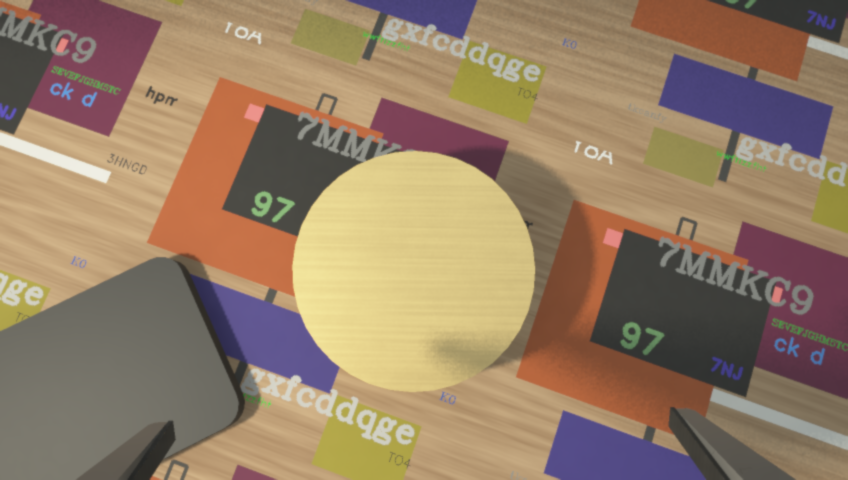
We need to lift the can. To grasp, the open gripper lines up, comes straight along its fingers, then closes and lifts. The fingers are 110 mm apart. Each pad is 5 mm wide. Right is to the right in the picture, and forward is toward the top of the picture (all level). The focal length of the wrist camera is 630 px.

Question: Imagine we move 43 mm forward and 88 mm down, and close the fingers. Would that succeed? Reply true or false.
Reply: true
